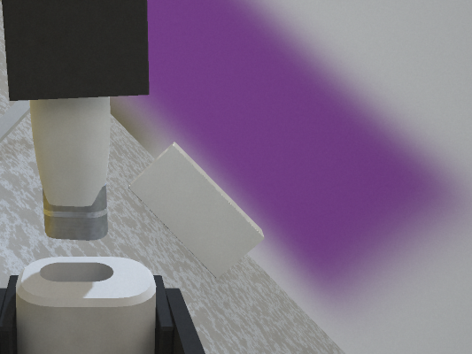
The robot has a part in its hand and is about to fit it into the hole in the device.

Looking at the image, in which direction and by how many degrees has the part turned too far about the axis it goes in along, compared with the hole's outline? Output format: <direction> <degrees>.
clockwise 14.7

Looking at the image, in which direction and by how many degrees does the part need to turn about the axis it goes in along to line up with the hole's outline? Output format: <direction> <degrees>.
counterclockwise 14.7

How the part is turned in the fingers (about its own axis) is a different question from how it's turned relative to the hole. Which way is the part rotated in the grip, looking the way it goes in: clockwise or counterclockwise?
clockwise

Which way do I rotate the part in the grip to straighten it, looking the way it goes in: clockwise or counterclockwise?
counterclockwise

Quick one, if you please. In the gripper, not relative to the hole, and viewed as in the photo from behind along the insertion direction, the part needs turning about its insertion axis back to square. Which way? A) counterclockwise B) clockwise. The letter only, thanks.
A

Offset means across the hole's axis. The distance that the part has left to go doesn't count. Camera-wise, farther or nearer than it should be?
Farther

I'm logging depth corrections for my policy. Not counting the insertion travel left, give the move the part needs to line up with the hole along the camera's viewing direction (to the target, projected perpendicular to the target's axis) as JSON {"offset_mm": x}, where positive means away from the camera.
{"offset_mm": -3}

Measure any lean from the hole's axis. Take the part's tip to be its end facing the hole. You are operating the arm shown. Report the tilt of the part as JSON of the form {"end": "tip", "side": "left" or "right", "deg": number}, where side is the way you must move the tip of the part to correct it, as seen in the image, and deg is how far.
{"end": "tip", "side": "left", "deg": 2.6}

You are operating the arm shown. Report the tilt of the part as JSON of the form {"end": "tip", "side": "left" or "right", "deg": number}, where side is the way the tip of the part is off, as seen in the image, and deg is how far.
{"end": "tip", "side": "right", "deg": 2.6}

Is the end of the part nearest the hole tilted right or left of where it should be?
right
